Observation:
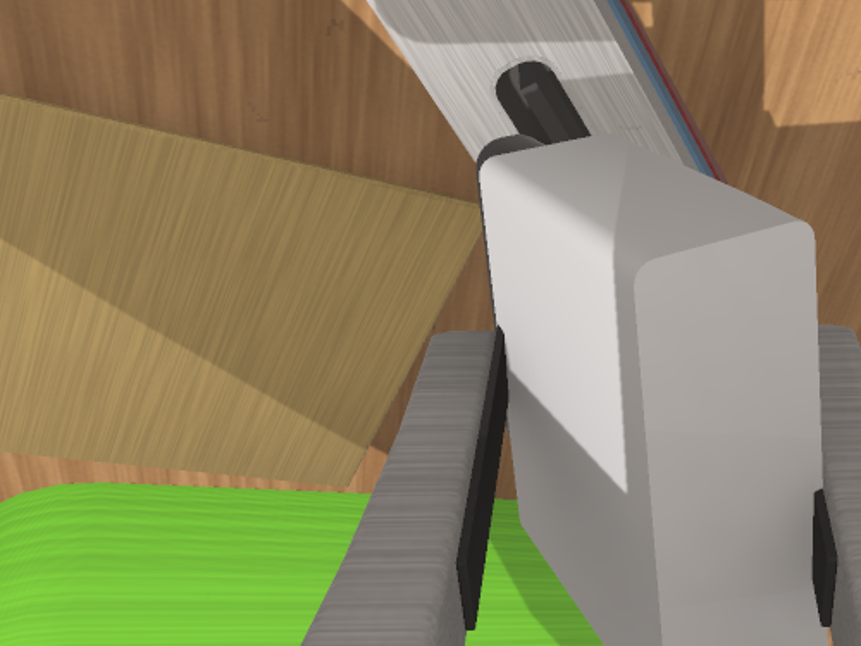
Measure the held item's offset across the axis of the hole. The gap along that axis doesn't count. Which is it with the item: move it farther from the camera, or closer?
Move it farther from the camera, 1.6 mm.
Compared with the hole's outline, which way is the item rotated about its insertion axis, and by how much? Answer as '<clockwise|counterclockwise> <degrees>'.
clockwise 26
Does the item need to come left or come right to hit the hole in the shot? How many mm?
Right, 6.6 mm
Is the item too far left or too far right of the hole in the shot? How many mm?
Left, 6.6 mm
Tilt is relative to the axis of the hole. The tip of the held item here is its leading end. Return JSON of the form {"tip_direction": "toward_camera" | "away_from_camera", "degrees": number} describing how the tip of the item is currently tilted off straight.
{"tip_direction": "away_from_camera", "degrees": 13}
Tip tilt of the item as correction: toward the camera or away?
As correction, the tip should be tilted 13° toward the camera.
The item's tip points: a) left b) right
a
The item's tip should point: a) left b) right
b
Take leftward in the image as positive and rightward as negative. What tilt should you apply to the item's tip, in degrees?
-21°
